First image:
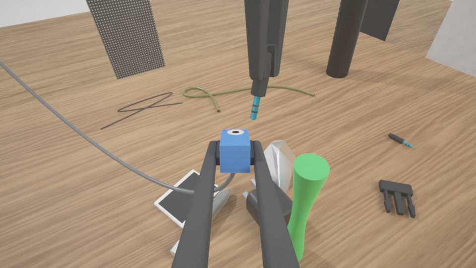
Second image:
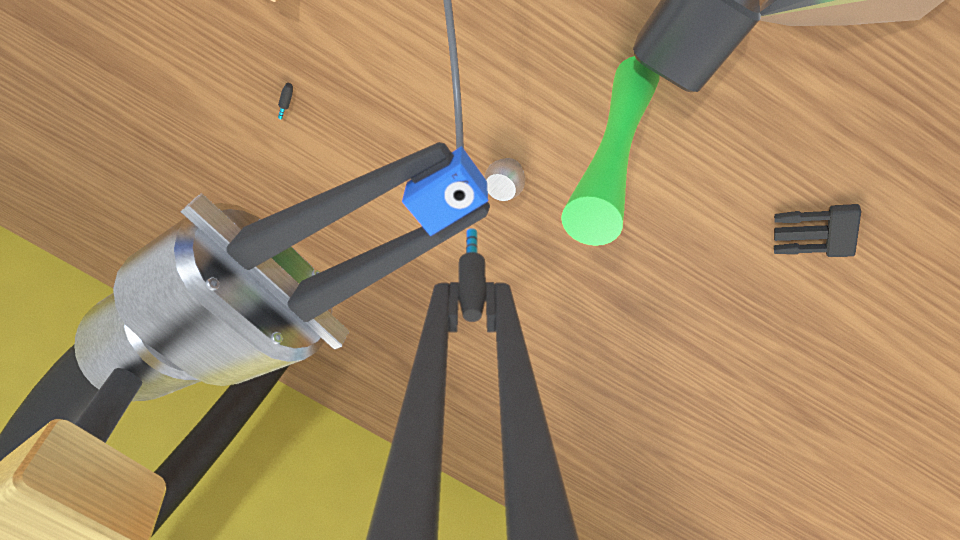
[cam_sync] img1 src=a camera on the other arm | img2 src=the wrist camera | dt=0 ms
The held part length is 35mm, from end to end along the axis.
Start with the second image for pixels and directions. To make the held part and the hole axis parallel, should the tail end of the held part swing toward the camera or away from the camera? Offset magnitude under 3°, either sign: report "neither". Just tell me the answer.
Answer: toward
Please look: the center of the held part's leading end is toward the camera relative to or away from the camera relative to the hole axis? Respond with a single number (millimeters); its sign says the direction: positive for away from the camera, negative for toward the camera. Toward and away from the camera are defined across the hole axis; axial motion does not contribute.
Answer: 9
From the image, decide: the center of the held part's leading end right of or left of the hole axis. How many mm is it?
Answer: 4 mm right
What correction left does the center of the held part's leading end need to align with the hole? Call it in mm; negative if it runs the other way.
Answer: 4
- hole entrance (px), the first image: (235, 132)
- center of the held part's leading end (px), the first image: (253, 119)
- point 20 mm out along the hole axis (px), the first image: (235, 96)
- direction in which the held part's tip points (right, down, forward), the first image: [-0.16, 0.89, 0.42]
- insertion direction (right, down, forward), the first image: [0.00, 0.94, 0.33]
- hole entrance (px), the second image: (459, 195)
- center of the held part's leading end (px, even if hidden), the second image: (471, 231)
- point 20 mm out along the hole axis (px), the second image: (457, 225)
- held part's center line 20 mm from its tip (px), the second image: (472, 275)
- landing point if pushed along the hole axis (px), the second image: (471, 219)
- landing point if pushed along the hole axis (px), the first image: (252, 133)
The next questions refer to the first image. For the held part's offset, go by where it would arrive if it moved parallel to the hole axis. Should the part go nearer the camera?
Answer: No
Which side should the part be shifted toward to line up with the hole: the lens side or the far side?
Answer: the far side
